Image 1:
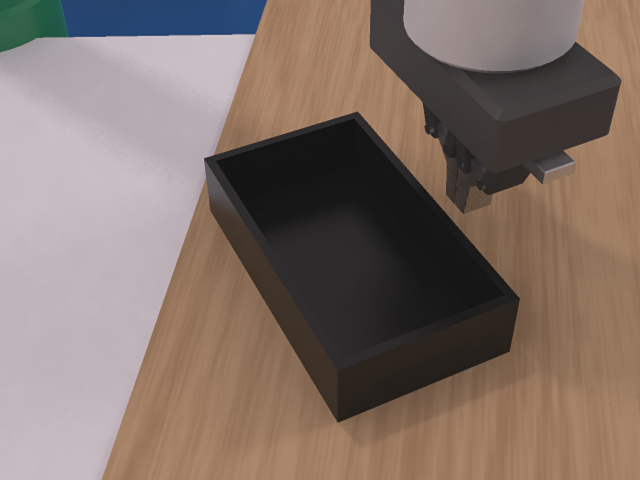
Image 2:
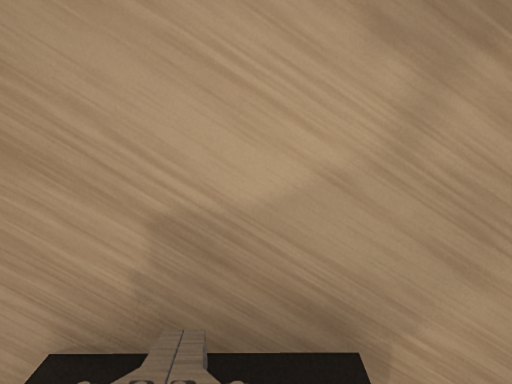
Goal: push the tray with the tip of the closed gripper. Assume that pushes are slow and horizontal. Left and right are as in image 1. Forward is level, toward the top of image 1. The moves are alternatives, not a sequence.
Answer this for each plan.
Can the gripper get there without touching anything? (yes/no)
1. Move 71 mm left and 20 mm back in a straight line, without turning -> no
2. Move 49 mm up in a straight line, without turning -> yes
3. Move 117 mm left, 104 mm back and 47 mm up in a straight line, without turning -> no
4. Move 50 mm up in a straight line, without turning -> yes
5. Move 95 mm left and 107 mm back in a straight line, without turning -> no
